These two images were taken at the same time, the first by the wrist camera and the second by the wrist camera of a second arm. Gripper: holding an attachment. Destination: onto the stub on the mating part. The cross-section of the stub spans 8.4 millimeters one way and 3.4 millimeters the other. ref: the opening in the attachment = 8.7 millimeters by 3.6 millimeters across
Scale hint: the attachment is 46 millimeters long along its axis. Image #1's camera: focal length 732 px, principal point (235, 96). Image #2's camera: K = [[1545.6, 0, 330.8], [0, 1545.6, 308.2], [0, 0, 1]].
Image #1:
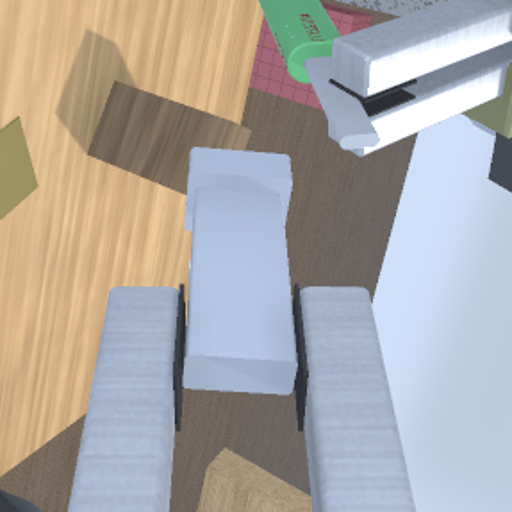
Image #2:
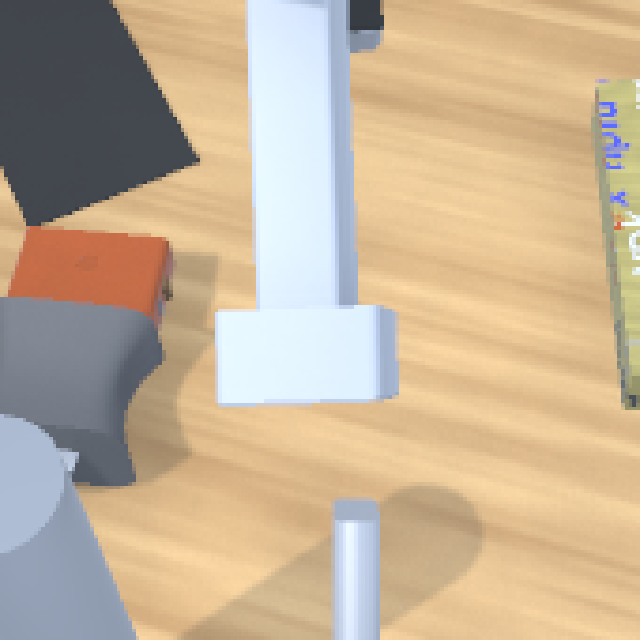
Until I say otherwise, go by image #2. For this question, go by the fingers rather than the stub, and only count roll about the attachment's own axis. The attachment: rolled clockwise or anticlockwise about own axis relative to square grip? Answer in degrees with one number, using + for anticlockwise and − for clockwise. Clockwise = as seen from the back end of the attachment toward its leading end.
-5

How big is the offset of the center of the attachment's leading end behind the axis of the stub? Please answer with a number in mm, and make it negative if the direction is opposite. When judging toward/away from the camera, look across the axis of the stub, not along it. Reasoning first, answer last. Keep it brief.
Image #2: leading end at (313, 401), stub at (356, 509)
Image #1: leading end at (236, 179), stub at (360, 141)
Let g be the gap along the axis, d the offset away from image #2's camera, and s the offset to the right in image #2
s ≈ -3.5 mm
In image #2 it looks 9.7 mm out along the axis: 0.98 g + 0.21 d = 9.7
In image #1 it looks -24.8 mm across the axis (right is positive): -0.9 d + 0.44 s = -24.8
Solving: g = 4.4 mm, d = 25.8 mm
So: +25.8

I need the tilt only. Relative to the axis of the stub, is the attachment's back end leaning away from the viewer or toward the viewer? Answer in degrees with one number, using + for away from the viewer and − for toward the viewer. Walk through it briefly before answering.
If it were straight, the attachment would be seen about 82° from end-on
It's seen about 89° from end-on
Its back end leans 89 - 82 = 7° away from the viewer, so its leading end points toward the viewer
So: +7

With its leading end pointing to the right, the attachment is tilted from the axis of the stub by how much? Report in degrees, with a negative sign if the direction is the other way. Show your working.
Leading end at (313, 401)
30 mm back along its center line: (301, 70)
If it were straight, that would be at (313, 65)
The difference has a component of 12.1 px to the left
At about 11.15 px/mm, that's 12.1 / 11.15 = 1.1 mm
Its back end leans asin(1.1 / 30) = 2° that way, so its leading end points to the right
So: +2

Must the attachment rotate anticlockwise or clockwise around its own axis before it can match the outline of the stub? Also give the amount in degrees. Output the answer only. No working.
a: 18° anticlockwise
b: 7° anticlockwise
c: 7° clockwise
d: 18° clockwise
b

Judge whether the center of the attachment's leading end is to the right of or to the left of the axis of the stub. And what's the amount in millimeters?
Left, 3.5 mm

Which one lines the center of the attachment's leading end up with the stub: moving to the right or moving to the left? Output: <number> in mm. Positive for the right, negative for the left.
+3.5
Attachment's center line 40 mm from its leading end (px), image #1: (239, 342)
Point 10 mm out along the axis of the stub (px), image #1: (374, 169)
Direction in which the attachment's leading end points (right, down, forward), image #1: [-0.01, -0.52, 0.86]
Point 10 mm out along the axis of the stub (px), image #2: (356, 374)
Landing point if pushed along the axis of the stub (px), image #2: (313, 448)
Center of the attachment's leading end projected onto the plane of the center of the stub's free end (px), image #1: (234, 166)
